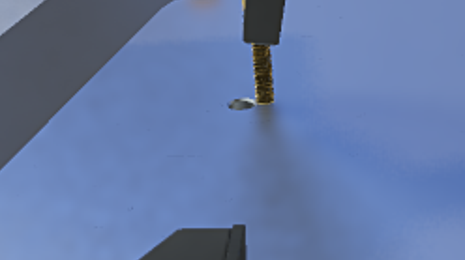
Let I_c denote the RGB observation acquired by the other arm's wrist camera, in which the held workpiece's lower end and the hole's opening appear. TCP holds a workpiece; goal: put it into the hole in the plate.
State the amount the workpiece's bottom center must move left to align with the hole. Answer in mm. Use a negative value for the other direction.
3.6
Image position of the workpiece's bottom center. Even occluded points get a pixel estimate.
[265, 102]
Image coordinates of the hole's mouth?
[241, 104]
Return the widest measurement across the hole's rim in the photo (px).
26 px
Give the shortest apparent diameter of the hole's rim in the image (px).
10 px
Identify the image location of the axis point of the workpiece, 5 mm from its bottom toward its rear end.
[262, 70]
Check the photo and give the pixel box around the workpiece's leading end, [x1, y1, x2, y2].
[255, 99, 274, 104]
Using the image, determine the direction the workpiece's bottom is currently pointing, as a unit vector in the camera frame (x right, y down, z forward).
[0.04, 0.93, 0.38]
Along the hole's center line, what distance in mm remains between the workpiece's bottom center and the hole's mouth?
0.3 mm
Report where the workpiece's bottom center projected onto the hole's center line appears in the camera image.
[241, 102]
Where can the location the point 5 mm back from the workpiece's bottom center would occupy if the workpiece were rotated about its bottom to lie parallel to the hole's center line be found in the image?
[262, 71]
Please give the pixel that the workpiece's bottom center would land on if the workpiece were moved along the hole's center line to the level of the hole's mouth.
[265, 104]
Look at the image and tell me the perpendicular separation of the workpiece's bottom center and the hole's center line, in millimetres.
3.7 mm
